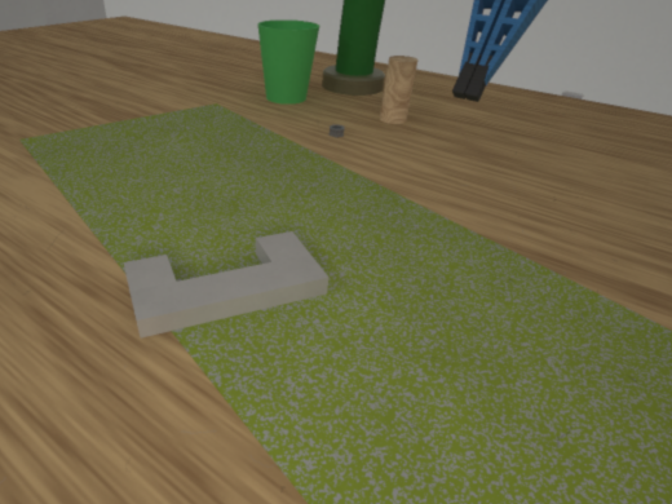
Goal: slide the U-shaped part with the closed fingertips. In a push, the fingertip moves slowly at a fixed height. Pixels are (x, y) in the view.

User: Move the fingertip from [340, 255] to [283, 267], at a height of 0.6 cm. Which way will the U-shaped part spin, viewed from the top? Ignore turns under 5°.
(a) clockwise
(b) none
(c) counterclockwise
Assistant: b
